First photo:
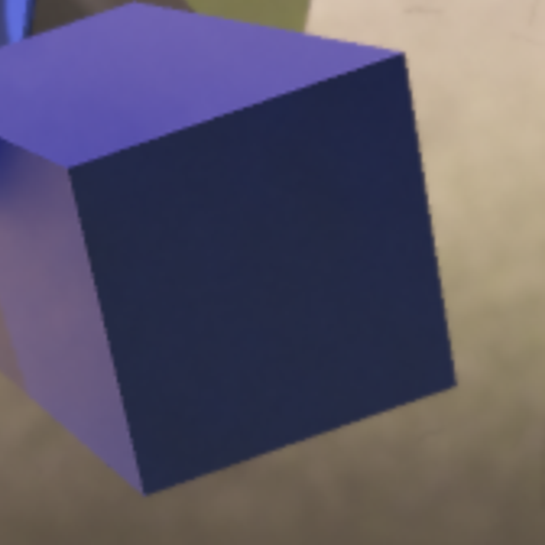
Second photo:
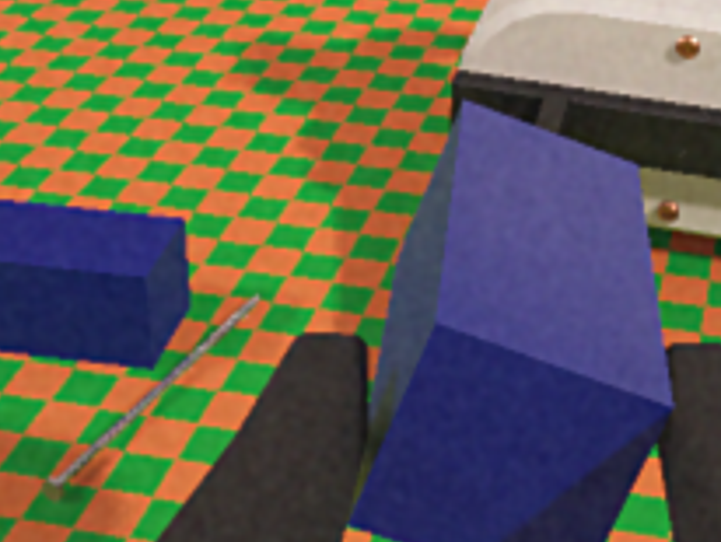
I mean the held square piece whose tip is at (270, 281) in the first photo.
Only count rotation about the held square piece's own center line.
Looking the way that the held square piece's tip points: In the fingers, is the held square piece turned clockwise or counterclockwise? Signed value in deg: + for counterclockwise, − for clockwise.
-20
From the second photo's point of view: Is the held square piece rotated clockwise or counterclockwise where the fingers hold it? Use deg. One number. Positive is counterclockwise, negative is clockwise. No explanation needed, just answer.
-20
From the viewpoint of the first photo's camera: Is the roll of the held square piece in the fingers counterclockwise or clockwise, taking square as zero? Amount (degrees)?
20° counterclockwise
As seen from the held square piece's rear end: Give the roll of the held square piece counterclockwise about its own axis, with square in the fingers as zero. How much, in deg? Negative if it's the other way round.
-20
